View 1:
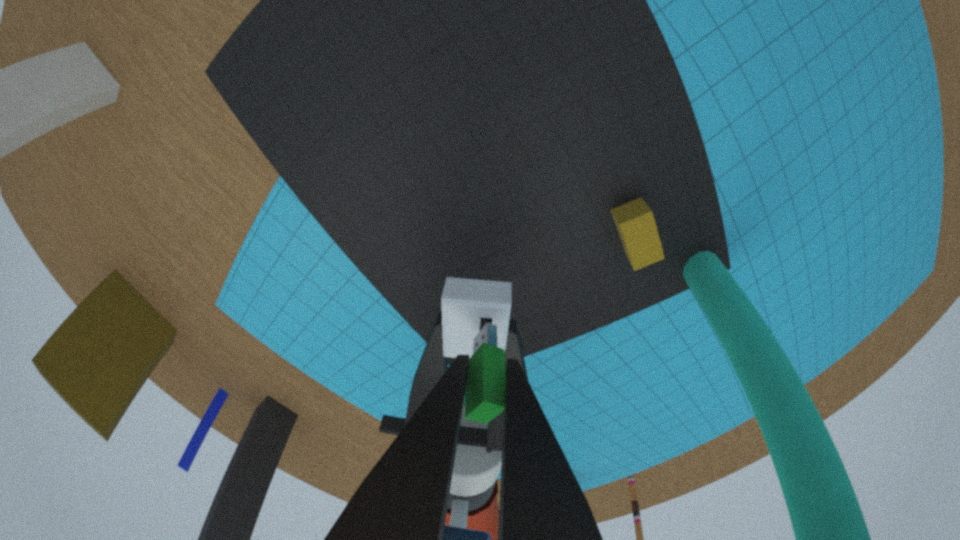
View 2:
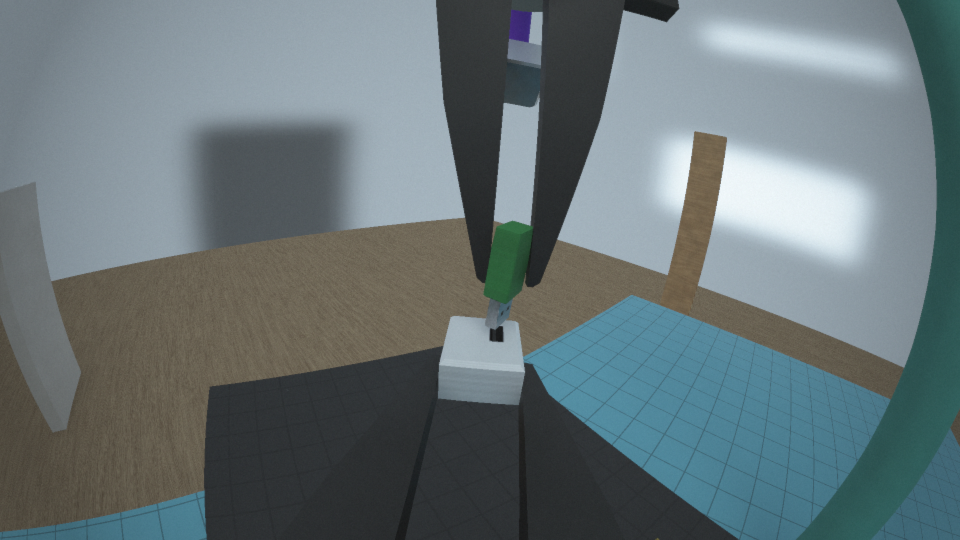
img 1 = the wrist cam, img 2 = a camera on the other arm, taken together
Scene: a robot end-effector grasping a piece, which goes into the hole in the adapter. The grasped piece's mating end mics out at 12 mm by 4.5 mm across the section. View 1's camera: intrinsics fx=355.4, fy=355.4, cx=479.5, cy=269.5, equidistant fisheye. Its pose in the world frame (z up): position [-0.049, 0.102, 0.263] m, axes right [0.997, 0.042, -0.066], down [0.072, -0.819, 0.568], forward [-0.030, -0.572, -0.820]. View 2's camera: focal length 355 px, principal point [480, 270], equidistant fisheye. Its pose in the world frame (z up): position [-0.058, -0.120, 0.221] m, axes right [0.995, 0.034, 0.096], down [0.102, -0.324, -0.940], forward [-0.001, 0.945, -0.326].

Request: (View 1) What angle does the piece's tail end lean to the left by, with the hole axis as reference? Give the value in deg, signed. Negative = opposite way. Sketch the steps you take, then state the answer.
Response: Tip at [484, 332]
30 mm back along its center line: [485, 395]
If it were straight, that would be at [478, 391]
The difference has a component of 6.9 px to the right
At about 2.87 px/mm, that's 6.9 / 2.87 = 2.4 mm
Its tail end leans asin(2.4 / 30) = 5° that way, so its tip points to the left
=> -5
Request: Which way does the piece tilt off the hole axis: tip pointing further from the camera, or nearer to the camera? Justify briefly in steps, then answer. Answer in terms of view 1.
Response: Tip at [484, 332]
30 mm back along its center line: [485, 395]
If it were straight, that would be at [478, 391]
The difference has a component of 3.1 px further from the camera
At about 1.63 px/mm, that's 3.1 / 1.63 = 1.9 mm
Its tail end leans asin(1.9 / 30) = 4° that way, so its tip points nearer to the camera
=> Nearer
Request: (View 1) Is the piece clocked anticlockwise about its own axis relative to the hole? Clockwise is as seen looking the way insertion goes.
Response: No
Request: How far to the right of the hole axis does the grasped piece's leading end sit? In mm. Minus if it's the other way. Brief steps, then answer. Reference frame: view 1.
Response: Tip at [484, 332], hole at [486, 329]
Gap along the axis ≈ 4.0 mm
Pushed straight in, it lands at [485, 325]
Its miss has a component of 0.8 px to the left
Scale that way ≈ 2.4 px/mm
Offset = 0.8 / 2.4 = 0.3 mm
=> -0.3
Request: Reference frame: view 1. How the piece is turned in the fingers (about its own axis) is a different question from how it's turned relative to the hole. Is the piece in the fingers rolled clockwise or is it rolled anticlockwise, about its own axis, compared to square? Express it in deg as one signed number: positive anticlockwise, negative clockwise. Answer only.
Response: -26
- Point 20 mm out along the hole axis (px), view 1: [482, 365]
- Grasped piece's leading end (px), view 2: [496, 321]
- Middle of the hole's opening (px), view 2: [496, 333]
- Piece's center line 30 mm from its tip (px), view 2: [512, 247]
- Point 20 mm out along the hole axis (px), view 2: [502, 284]
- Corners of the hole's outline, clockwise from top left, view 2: [490, 325], [502, 326], [503, 342], [490, 341]
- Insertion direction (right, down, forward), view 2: [-0.08, 0.94, 0.32]
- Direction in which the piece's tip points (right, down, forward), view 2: [-0.16, 0.91, 0.38]
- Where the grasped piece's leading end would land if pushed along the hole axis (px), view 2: [495, 330]
